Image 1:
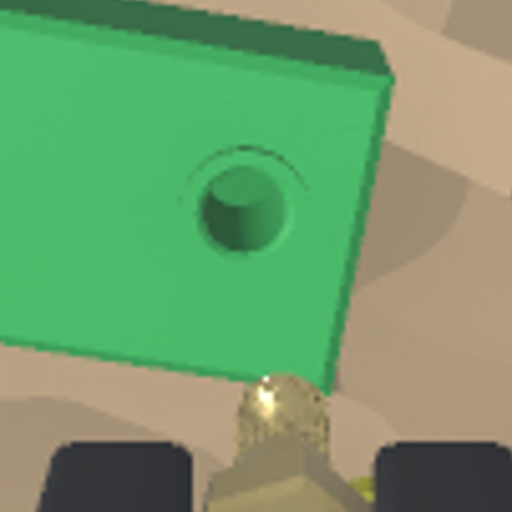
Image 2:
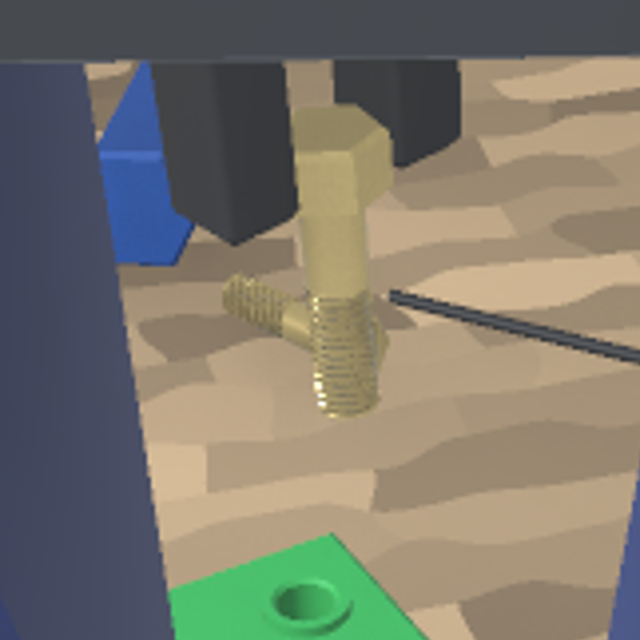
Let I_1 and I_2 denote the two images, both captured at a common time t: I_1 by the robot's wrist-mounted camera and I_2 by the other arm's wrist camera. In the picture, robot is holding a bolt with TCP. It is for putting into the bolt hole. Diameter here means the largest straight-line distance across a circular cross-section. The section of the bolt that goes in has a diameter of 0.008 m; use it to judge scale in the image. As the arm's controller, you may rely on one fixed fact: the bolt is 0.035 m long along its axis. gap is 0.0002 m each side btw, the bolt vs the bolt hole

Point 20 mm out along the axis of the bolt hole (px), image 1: [251, 268]
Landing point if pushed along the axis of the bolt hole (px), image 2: [356, 623]
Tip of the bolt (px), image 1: [282, 414]
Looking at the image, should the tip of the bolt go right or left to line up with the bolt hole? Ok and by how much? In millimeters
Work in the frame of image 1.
1.1 mm left
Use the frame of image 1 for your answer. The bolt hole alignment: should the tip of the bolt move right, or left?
Left
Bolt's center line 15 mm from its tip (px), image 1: [282, 473]
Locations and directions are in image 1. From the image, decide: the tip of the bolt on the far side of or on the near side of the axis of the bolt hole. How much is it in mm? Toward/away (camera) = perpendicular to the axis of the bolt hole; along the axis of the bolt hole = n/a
9.0 mm to the far side
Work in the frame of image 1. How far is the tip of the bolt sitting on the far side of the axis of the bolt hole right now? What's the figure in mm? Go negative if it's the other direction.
9.0
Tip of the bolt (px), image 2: [348, 403]
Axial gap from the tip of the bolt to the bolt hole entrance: 35.1 mm
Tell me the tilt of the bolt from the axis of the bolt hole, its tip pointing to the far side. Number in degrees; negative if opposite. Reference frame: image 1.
1.4
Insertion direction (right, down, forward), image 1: [-0.04, -0.37, 0.93]
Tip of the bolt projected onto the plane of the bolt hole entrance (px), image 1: [266, 298]
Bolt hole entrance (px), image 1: [244, 213]
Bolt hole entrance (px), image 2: [305, 599]
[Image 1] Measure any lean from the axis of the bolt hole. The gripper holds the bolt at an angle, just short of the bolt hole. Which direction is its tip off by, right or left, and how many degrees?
Right, 2.2 degrees
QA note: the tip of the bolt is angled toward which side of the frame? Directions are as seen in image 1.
Right
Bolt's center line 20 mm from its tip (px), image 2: [335, 255]
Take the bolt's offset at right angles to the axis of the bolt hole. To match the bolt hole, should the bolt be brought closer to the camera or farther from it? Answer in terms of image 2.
Farther
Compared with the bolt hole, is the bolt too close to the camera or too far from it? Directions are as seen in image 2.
Too close
